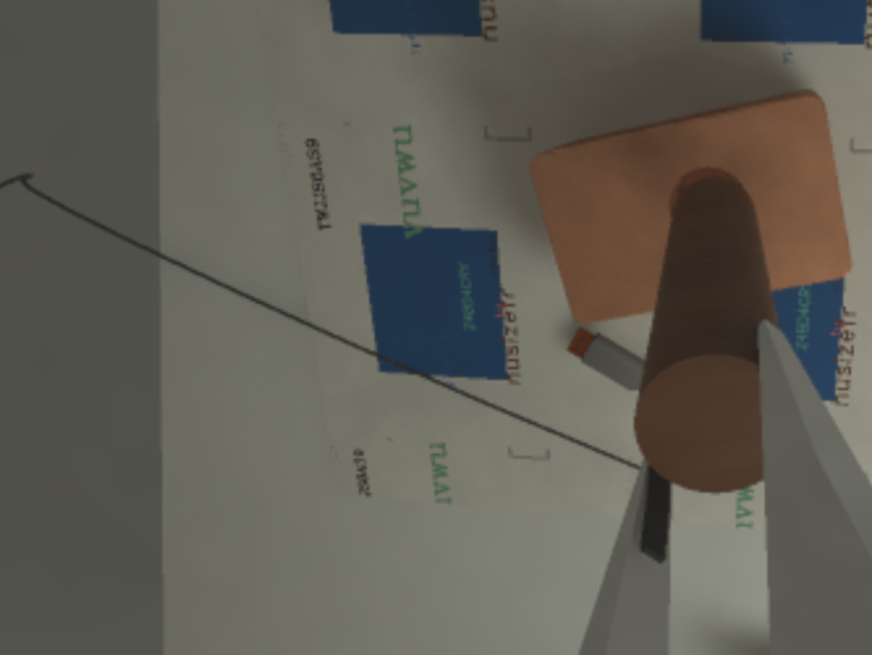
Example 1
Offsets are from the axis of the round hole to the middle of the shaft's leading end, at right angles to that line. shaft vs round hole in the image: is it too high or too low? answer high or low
high
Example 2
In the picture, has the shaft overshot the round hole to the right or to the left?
It has overshot to the right.
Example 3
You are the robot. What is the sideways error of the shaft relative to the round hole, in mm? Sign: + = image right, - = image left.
+5 mm
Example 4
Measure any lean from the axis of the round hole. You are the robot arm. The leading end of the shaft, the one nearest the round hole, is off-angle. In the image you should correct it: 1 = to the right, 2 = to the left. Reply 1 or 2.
1
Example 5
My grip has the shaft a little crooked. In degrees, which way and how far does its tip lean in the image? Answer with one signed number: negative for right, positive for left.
6°
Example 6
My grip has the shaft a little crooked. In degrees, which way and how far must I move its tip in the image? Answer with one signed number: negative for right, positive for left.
-6°
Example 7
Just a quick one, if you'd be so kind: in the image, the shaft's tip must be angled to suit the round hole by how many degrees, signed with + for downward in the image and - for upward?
+5°
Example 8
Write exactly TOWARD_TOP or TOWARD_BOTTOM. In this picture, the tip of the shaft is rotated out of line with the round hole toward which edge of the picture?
TOWARD_TOP
